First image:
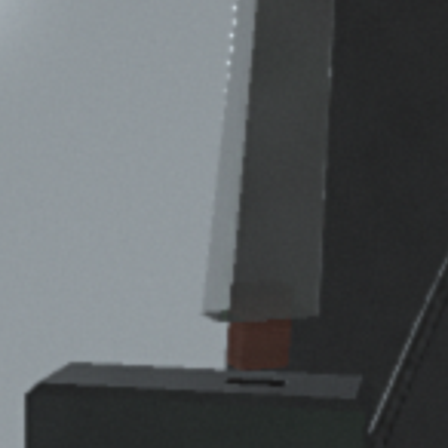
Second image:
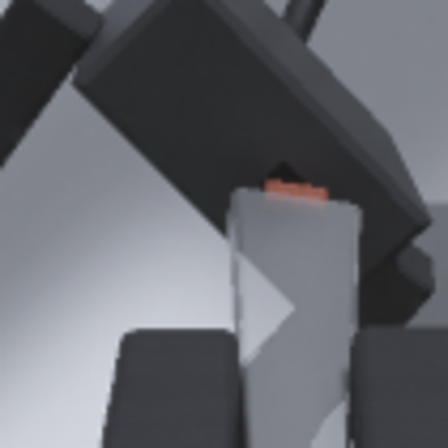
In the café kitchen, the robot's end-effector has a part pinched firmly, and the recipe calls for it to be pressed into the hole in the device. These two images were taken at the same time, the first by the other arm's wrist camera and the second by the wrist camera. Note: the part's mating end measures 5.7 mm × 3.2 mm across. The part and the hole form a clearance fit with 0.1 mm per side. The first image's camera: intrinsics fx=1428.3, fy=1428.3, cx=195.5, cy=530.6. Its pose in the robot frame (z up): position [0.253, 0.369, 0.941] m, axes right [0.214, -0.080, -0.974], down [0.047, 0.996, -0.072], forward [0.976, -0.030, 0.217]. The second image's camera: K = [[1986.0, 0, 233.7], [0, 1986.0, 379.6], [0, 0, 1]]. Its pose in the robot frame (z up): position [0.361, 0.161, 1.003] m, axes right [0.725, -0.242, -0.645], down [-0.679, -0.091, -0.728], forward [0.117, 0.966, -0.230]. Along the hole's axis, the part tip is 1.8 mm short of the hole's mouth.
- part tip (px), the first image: (256, 364)
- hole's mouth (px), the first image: (255, 381)
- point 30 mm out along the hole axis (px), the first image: (266, 82)
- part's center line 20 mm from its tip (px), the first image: (272, 169)
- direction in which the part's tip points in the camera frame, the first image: [-0.06, 0.92, 0.39]
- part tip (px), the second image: (293, 199)
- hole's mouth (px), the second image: (292, 195)
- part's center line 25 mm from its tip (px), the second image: (294, 296)
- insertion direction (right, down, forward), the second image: [-0.02, -0.30, 0.95]
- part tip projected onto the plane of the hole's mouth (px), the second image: (292, 195)
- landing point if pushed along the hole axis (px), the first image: (255, 381)
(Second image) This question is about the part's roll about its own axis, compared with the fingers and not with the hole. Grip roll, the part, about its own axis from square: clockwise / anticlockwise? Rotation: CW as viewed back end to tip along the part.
clockwise
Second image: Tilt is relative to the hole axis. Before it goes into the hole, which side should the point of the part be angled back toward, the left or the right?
It should be angled back toward the left.
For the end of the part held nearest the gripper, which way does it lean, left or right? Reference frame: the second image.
left
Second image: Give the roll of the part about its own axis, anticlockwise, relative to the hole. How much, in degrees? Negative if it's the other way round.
38
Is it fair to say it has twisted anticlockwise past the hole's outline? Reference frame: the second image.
Yes
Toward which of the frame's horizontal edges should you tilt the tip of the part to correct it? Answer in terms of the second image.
Toward the bottom edge
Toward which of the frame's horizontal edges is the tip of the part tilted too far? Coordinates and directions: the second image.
Toward the top edge
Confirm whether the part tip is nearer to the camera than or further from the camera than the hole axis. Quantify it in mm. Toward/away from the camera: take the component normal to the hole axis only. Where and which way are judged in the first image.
0.1 mm further
